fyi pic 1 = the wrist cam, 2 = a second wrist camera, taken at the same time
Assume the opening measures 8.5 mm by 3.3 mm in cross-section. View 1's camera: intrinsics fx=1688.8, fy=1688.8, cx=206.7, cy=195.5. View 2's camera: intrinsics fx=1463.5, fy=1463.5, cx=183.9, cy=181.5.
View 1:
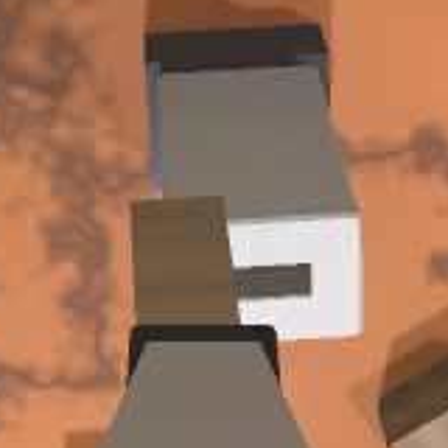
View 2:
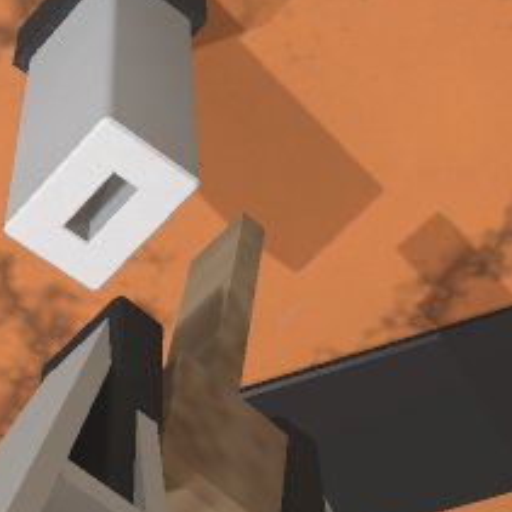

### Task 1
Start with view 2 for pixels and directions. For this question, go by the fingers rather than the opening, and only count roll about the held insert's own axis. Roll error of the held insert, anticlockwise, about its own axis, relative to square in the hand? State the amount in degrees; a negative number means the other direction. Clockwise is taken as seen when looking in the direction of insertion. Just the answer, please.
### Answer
1

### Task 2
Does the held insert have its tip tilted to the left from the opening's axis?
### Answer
No

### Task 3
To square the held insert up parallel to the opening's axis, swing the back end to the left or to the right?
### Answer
Right

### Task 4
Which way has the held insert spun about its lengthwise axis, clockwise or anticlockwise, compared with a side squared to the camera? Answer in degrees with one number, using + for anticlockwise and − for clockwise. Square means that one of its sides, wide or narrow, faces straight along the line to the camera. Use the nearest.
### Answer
-32

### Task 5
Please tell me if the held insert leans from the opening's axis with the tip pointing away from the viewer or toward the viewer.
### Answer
Away

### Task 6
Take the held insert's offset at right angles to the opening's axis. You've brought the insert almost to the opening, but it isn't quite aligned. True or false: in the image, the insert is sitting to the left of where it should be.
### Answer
False

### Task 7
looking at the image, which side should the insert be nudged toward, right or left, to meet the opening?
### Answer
left

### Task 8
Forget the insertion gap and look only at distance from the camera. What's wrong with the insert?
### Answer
Too far from the camera.

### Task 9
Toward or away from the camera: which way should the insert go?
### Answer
Toward the camera
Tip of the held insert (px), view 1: [176, 211]
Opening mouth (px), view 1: [265, 282]
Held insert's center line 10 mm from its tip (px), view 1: [183, 280]
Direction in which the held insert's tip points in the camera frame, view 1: [-0.07, -0.56, 0.83]
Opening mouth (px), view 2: [101, 209]
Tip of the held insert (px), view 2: [227, 245]
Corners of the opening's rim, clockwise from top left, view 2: [114, 173], [138, 190], [88, 243], [63, 227]
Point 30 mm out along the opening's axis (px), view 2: [91, 391]
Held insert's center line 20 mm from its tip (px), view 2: [206, 350]
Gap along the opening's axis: 6 mm
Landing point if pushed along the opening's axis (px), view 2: [225, 214]
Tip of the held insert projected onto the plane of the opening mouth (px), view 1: [175, 183]
